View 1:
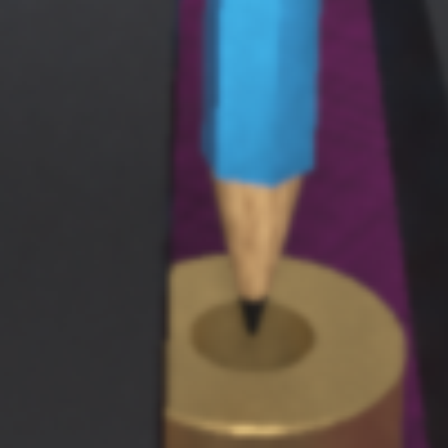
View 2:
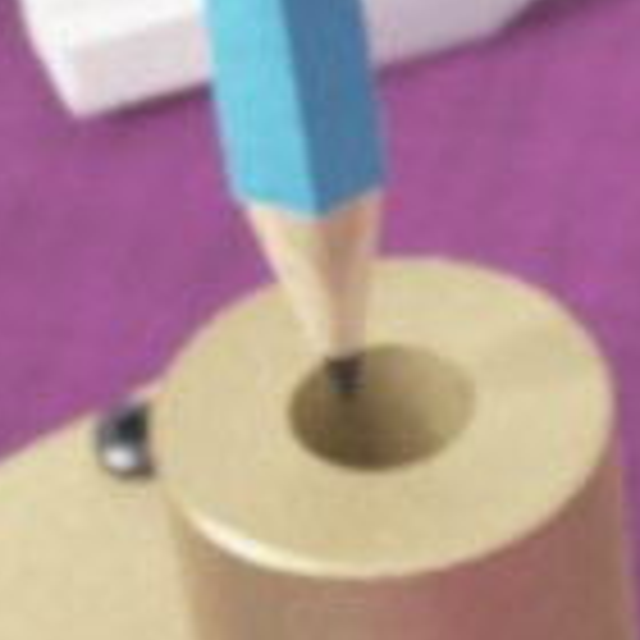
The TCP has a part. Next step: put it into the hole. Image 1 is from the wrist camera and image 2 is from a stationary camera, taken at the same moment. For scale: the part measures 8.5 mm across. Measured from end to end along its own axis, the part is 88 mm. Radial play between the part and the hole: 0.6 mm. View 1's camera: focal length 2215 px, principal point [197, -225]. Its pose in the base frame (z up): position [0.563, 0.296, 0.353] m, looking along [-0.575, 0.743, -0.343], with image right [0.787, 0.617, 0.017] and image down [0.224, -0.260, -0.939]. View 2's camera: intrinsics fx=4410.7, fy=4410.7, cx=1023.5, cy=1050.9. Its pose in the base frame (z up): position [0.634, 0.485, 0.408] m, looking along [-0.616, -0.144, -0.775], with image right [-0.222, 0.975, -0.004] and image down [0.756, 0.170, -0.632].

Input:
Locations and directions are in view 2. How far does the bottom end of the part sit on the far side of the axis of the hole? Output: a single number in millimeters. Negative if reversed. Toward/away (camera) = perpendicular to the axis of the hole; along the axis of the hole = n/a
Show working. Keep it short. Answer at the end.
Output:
View 2: bottom at [348, 395], hole at [381, 407]
View 1: bottom at [252, 332], hole at [252, 335]
Let g be the gap along the axis, d the offset away from view 2's camera, and s the offset to the right in view 2
s ≈ -1.6 mm
In view 2 it looks 0.8 mm out along the axis: 0.74 g + 0.67 d = 0.8
In view 1 it looks 0.0 mm across the axis (right is positive): -0.98 d + 0.2 s = 0.0
Solving: g = 1.4 mm, d = -0.3 mm
So: -0.3
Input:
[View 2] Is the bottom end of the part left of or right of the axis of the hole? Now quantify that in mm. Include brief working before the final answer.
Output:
Bottom at [348, 395], hole at [381, 407]
Gap along the axis ≈ 1.4 mm
Pushed straight in, it lands at [351, 415]
Its miss has a component of 31.1 px left
Scale that way ≈ 19.7 px/mm
Offset = 31.1 / 19.7 = 1.6 mm
So: 1.6 mm left
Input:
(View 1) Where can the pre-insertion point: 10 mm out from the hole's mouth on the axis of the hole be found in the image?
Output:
[255, 222]
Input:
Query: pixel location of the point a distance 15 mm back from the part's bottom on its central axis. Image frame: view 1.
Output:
[257, 159]
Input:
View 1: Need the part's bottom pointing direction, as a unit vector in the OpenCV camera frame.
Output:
[-0.02, 0.94, 0.34]
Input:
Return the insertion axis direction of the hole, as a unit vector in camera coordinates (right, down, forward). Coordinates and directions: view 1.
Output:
[-0.02, 0.94, 0.34]
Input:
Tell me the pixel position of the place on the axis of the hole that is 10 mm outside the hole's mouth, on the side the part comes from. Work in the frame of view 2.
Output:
[357, 256]
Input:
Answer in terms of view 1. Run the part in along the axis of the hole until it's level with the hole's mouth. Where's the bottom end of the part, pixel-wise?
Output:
[251, 347]
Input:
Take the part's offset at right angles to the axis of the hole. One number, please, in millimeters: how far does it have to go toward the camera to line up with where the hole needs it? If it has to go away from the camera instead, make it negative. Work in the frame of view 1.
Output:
-1.6 mm
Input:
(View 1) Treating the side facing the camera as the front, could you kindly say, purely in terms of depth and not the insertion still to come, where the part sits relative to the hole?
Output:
In front of it
